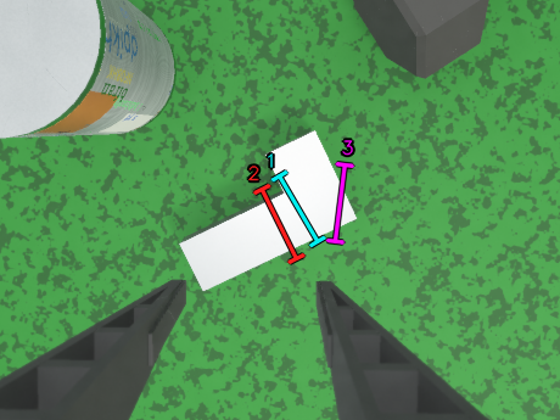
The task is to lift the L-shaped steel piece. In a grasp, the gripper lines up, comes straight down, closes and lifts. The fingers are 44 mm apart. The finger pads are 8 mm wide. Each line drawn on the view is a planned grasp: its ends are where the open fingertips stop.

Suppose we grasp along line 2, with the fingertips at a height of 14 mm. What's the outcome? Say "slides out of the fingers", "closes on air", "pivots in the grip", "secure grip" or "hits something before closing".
secure grip
